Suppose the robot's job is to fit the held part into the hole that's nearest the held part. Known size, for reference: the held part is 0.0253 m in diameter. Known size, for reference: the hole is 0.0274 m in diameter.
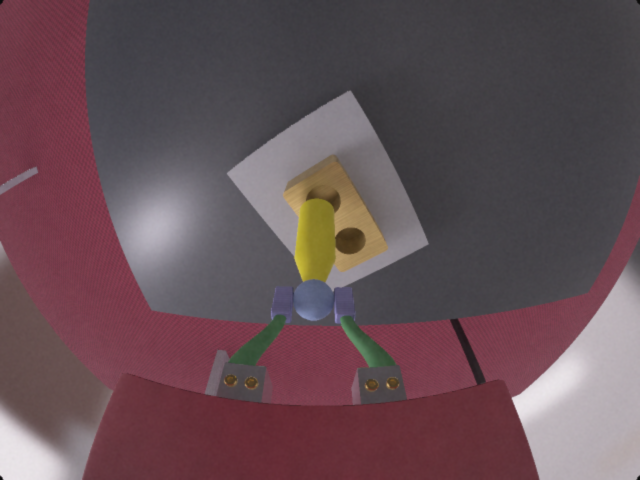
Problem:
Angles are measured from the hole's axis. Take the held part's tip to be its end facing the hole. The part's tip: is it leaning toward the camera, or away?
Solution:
toward

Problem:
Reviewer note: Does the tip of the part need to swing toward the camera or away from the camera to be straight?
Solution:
The tip needs to swing 17° away from the camera.

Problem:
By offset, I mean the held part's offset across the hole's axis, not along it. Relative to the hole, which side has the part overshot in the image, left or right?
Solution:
Left

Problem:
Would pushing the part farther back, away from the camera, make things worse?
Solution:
Yes

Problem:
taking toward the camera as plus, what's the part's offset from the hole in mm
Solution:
-1.8 mm

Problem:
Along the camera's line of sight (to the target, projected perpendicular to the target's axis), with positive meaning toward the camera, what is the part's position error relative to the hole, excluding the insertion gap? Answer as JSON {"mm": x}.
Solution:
{"mm": -1.8}
